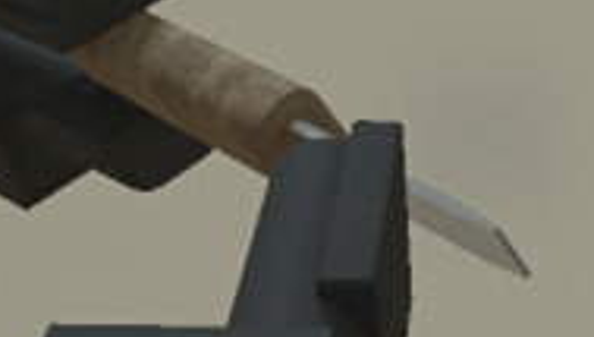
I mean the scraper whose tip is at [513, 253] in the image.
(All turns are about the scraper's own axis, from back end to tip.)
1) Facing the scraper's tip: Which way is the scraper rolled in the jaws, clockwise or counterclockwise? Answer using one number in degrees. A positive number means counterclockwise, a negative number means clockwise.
18.1

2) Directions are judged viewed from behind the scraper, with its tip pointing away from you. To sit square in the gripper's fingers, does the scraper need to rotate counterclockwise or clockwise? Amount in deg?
Counterclockwise, 18.1 degrees

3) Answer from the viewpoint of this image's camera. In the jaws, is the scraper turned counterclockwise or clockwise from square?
Counterclockwise

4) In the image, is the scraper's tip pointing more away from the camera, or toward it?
Toward
